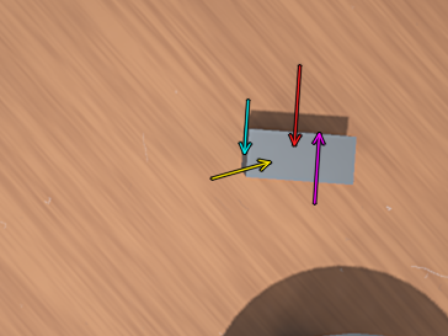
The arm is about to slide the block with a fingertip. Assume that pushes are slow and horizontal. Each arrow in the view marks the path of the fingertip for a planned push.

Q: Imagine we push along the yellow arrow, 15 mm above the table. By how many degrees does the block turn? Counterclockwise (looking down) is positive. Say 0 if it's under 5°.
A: 0
